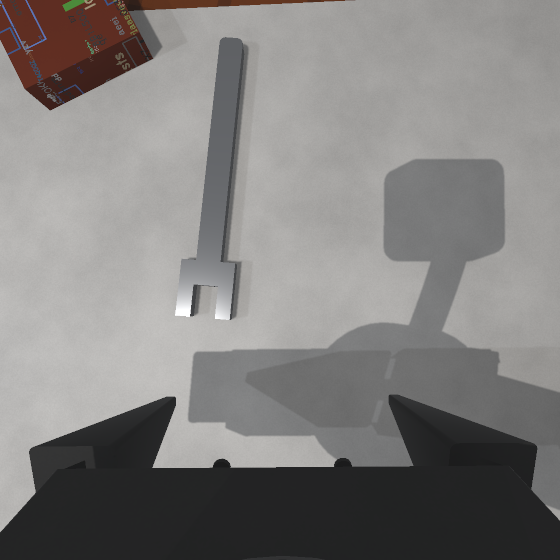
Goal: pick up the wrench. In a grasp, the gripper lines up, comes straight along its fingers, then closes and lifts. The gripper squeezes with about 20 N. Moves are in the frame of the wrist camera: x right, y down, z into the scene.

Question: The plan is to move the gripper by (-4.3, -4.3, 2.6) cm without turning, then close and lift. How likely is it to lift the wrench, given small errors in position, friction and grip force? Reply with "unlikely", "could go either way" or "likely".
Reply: could go either way

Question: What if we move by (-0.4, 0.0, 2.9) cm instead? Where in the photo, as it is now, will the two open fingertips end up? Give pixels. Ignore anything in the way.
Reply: (185, 381) and (364, 379)

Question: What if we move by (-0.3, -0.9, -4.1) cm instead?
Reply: (128, 417) and (418, 414)

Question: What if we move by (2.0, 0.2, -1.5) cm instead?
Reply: (211, 417) and (447, 415)

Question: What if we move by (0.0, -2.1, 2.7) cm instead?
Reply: (191, 344) and (372, 343)

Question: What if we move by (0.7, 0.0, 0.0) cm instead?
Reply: (190, 400) and (402, 398)

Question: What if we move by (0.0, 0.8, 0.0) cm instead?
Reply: (176, 416) and (388, 415)
